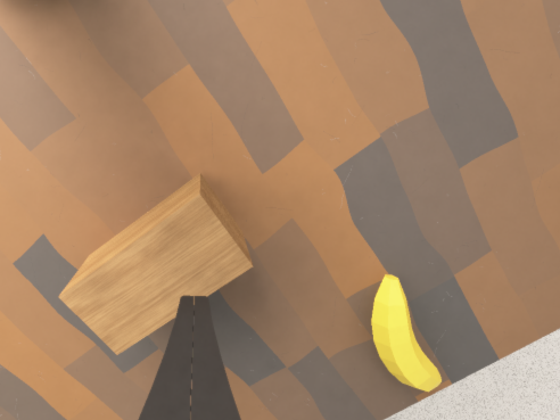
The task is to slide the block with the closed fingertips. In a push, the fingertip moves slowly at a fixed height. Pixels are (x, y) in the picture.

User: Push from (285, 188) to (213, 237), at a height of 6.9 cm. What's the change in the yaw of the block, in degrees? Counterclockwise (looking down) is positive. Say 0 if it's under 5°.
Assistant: 0
